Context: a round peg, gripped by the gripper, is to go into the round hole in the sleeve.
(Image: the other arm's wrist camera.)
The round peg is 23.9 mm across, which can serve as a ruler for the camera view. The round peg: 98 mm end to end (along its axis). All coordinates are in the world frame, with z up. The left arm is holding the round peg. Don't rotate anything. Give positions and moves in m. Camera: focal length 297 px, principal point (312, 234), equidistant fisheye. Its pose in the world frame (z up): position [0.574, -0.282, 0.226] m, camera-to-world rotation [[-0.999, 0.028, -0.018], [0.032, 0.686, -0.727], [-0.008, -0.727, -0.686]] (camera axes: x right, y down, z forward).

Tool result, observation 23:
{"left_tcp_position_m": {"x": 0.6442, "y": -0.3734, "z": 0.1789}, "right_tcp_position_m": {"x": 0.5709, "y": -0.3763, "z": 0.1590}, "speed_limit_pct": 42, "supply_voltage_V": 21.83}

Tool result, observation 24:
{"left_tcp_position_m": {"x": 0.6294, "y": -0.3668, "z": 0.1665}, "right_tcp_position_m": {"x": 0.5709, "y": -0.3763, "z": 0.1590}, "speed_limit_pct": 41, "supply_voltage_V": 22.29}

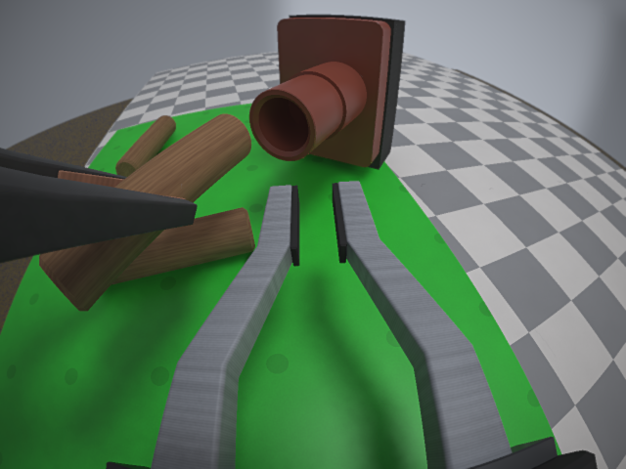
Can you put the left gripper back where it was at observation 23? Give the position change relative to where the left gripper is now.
{"x": 0.0148, "y": -0.0066, "z": 0.0124}
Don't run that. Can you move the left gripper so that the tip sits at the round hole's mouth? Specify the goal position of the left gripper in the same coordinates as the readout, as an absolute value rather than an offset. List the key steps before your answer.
Now at {"x": 0.6294, "y": -0.3668, "z": 0.1665}
Move by {"x": -0.0218, "y": -0.0048, "z": 0.0009}
x: 0.6294 - 0.0218 = 0.6076
y: -0.3668 - 0.0048 = -0.3716
z: 0.1665 + 0.0009 = 0.1674
=> {"x": 0.6076, "y": -0.3716, "z": 0.1674}
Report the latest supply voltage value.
22.29 V
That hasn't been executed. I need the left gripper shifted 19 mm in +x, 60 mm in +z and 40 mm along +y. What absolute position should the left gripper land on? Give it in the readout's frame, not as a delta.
{"x": 0.6484, "y": -0.3268, "z": 0.2265}
